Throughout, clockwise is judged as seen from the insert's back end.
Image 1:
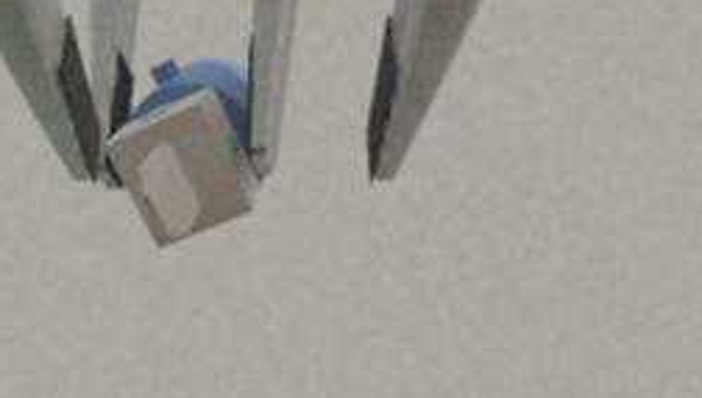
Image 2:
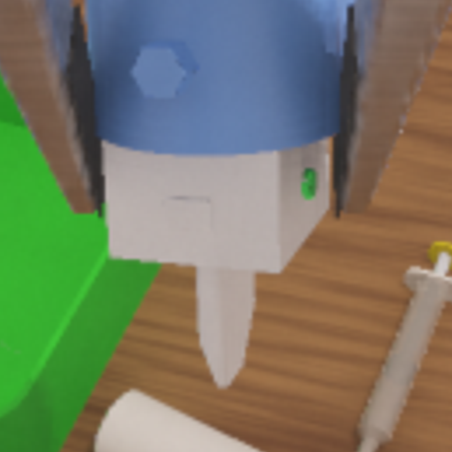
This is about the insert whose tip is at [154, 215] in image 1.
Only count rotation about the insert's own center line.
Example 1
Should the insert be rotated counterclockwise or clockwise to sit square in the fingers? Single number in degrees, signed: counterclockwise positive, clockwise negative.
17.2
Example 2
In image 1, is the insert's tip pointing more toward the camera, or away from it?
toward
